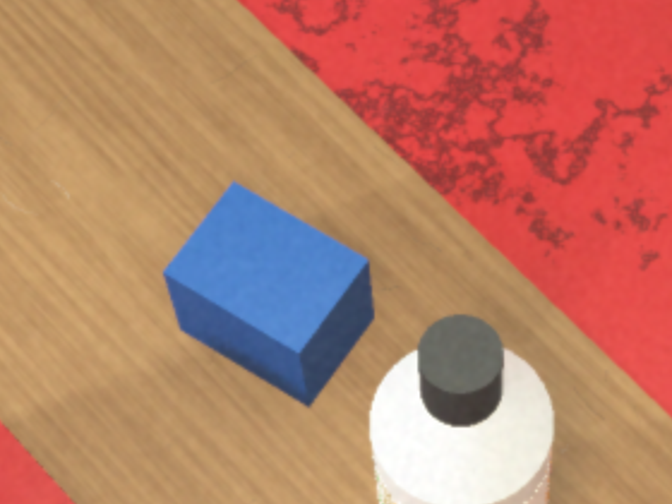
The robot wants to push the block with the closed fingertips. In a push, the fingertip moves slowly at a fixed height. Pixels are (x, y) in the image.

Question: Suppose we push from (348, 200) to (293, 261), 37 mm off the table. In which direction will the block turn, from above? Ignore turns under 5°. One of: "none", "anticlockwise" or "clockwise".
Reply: none
